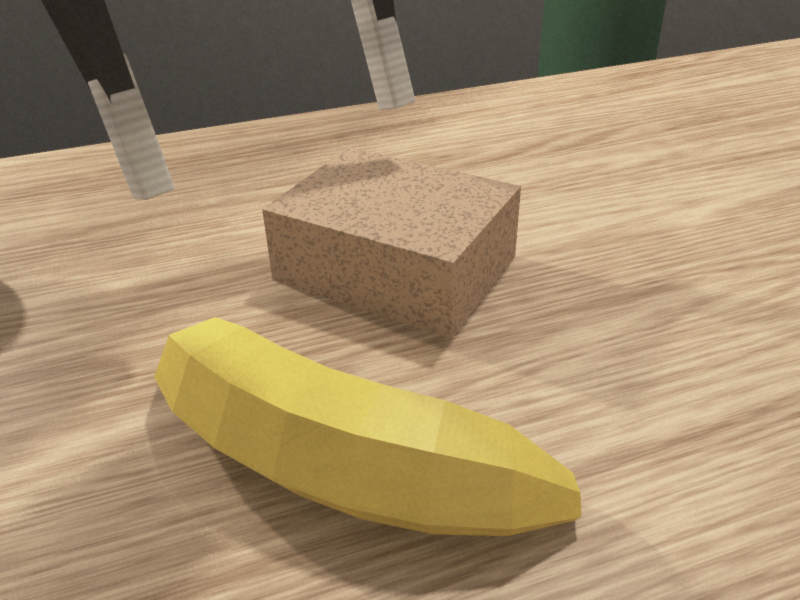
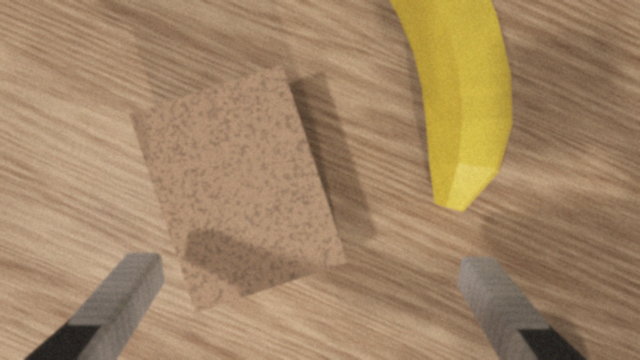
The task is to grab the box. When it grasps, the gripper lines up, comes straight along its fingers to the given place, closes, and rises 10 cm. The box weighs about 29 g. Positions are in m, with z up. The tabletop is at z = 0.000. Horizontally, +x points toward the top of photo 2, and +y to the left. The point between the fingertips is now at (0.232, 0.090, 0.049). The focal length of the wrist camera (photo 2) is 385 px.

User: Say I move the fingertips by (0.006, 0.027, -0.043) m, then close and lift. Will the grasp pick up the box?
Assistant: Yes.

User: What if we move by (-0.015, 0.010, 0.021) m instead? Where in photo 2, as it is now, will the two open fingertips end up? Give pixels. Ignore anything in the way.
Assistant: (85, 352) and (450, 355)

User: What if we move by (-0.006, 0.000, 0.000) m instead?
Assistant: (163, 289) and (458, 293)
